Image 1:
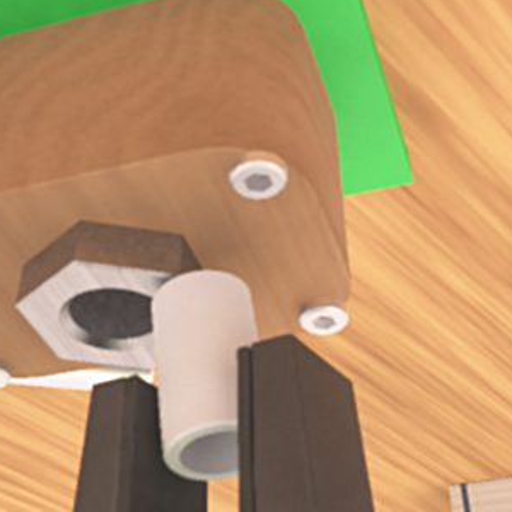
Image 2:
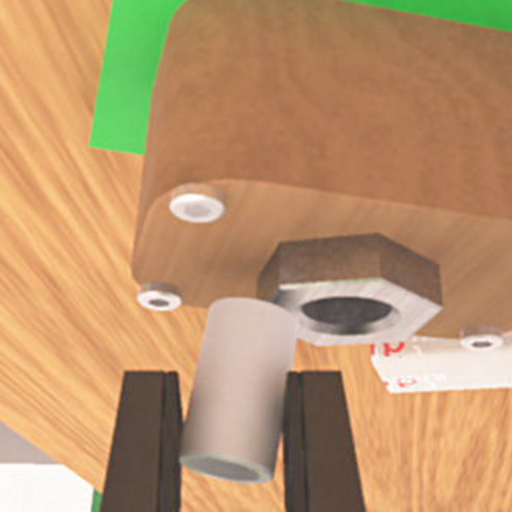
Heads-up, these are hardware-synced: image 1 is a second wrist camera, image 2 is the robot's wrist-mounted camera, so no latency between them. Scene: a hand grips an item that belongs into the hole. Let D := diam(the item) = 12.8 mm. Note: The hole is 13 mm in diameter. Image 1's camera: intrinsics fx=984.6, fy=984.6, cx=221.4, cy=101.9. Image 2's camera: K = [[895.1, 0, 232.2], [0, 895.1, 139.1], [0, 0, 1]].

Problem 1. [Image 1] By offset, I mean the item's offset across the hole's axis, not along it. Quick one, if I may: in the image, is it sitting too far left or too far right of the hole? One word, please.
right

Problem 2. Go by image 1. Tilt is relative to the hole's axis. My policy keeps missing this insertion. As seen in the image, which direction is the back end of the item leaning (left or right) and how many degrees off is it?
Right, 7 degrees

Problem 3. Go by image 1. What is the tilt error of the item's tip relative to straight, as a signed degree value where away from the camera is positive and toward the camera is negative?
+4°

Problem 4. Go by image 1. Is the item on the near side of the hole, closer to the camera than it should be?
Yes

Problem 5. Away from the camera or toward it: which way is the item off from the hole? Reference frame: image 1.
toward

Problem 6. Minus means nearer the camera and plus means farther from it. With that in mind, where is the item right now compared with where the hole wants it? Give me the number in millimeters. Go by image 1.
-7.2 mm
